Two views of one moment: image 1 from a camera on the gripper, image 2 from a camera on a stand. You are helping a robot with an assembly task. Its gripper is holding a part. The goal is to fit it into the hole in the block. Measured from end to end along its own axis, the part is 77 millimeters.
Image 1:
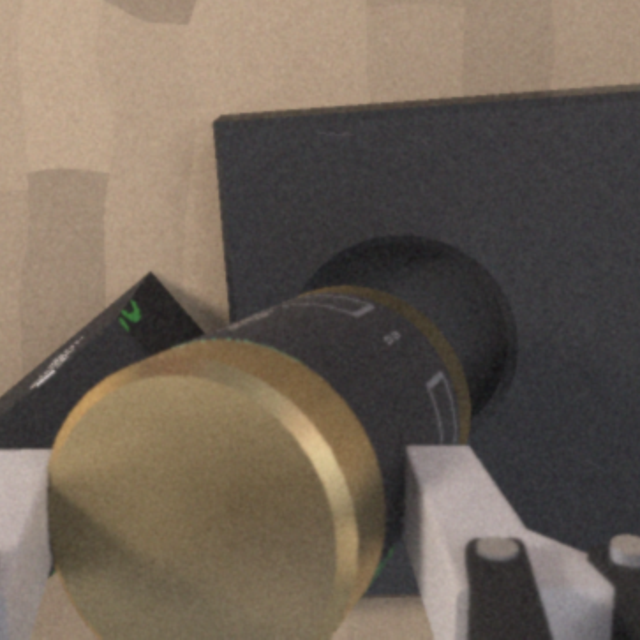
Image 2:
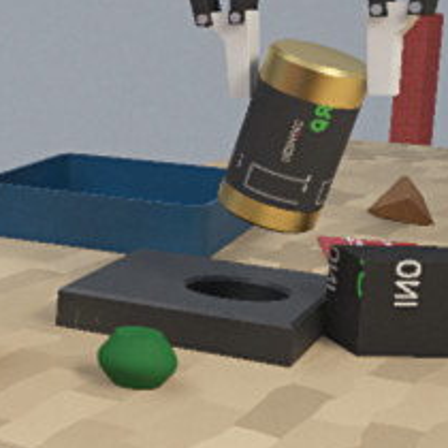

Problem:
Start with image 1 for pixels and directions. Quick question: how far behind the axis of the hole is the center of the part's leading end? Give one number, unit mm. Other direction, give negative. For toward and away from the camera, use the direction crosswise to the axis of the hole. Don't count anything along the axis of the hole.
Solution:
-1
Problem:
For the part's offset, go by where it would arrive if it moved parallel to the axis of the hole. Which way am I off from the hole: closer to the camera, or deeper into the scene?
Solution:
Closer to the camera.
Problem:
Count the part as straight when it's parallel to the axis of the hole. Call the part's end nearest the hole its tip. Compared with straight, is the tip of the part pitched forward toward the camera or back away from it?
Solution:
The tip is pitched back away from the camera.
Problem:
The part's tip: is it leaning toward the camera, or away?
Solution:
away
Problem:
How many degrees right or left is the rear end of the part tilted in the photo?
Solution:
16° left.
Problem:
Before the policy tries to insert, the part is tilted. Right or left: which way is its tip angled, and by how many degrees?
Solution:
Right, 16 degrees
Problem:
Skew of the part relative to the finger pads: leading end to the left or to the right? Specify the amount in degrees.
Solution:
22° right
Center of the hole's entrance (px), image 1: (401, 347)
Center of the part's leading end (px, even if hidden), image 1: (354, 401)
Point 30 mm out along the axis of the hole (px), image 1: (407, 392)
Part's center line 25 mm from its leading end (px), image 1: (312, 433)
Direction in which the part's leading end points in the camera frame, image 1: [0.38, -0.07, 0.92]
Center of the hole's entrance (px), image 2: (236, 287)
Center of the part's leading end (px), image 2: (265, 213)
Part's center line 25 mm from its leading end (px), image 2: (283, 163)
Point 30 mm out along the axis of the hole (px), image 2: (241, 224)
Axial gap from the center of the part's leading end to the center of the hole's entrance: 37 mm
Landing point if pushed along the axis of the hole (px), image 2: (258, 291)
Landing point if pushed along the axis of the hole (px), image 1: (353, 345)
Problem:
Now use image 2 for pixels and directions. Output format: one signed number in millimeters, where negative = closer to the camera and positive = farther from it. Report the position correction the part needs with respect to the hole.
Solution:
3
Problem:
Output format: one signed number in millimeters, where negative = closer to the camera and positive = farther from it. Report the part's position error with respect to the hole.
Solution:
-3
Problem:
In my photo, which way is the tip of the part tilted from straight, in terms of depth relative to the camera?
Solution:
Away from the camera
